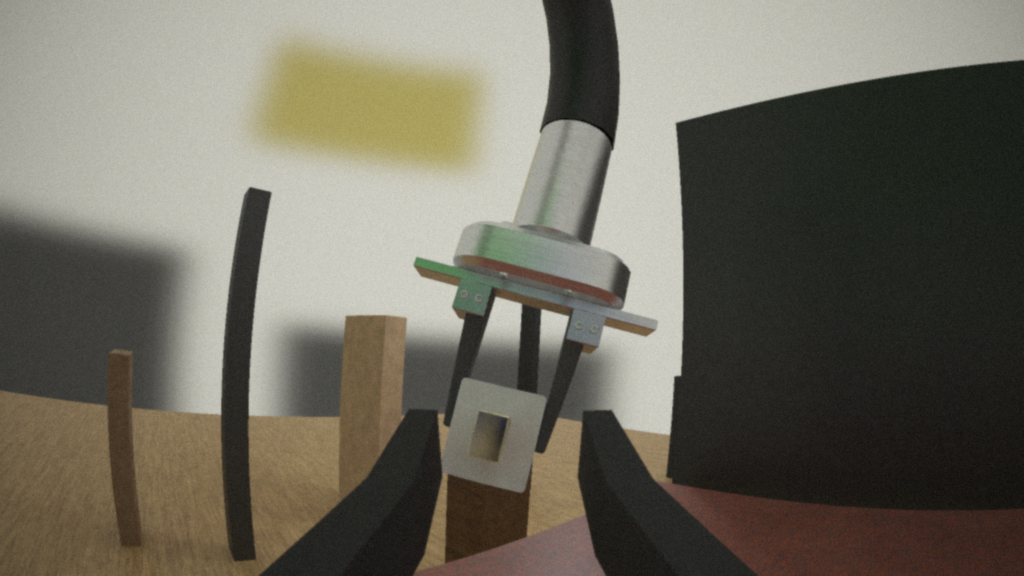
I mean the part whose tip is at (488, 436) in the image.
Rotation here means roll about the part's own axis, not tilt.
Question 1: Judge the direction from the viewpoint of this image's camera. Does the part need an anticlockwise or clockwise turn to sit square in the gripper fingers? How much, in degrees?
clockwise, 2°

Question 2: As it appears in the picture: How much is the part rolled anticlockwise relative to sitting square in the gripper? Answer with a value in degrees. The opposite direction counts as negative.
2

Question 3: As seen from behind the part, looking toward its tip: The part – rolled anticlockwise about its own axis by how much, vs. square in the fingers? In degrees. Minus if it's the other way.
-2

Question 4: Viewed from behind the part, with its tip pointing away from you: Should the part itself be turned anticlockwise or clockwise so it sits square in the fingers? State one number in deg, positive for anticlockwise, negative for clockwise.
2
